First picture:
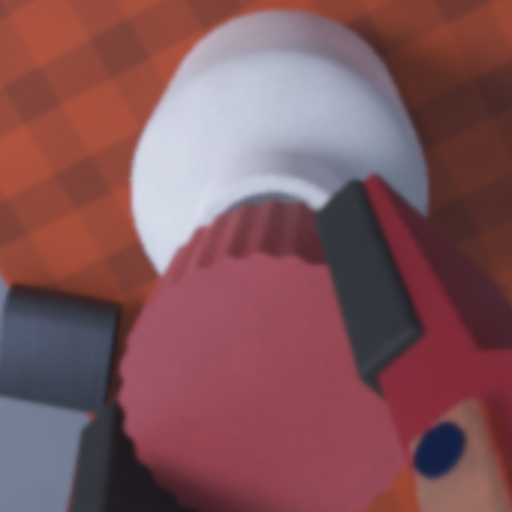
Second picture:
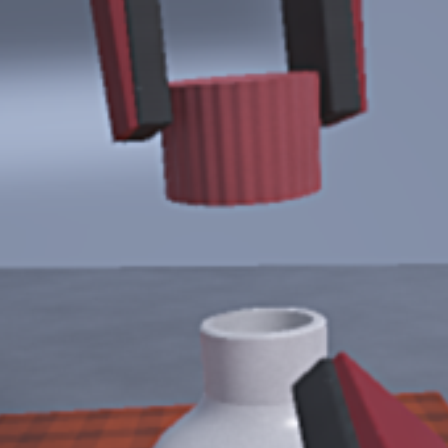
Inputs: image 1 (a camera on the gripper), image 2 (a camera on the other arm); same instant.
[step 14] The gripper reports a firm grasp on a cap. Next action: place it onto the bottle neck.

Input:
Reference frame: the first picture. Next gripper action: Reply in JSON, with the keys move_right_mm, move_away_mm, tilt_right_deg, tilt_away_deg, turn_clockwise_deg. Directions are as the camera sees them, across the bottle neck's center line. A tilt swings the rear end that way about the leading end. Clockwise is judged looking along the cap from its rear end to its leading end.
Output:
{"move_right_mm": -1.3, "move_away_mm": 3.2, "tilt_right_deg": 3, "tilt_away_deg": 5, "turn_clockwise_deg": 0}
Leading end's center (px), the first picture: (279,321)
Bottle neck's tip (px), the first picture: (273,259)
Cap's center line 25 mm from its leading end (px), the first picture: (267,397)
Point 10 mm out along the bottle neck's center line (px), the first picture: (272,282)
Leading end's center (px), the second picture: (243,191)
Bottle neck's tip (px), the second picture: (262,321)
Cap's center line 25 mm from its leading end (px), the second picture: (236,79)
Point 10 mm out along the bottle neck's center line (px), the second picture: (260,279)
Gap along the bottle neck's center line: 31.1 mm
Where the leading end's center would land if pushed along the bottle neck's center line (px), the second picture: (251,323)
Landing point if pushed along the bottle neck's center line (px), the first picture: (282,242)
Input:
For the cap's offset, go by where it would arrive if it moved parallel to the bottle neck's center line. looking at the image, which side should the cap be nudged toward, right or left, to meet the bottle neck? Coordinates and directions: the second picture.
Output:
right
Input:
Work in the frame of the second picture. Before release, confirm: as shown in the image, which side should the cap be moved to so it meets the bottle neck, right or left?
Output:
Right
